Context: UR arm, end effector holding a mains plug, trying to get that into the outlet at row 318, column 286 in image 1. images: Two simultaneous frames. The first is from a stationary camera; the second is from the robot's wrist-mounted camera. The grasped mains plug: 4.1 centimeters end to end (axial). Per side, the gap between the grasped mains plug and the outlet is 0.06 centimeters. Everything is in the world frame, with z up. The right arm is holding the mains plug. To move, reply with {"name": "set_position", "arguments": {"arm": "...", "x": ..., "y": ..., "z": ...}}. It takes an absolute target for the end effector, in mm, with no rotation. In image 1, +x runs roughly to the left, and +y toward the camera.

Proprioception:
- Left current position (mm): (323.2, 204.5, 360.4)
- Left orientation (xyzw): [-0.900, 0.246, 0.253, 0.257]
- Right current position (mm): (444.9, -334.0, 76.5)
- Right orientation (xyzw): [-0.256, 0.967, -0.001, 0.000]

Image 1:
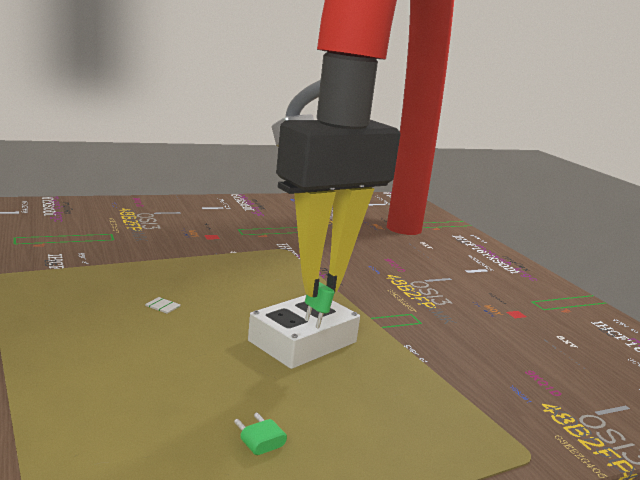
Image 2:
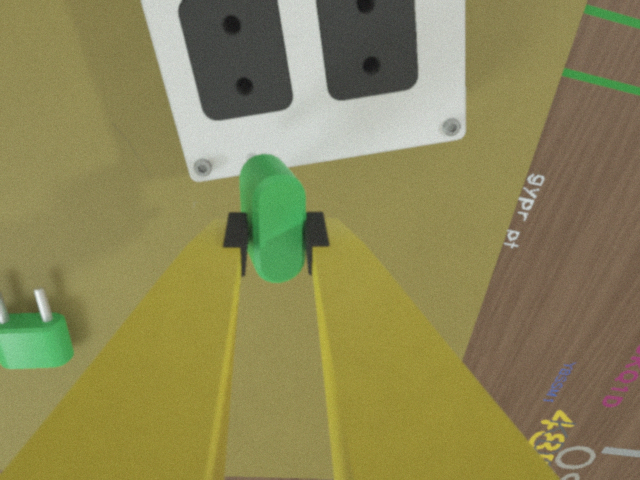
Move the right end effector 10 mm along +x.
{"name": "set_position", "arguments": {"arm": "right", "x": 454.9, "y": -334.0, "z": 76.5}}
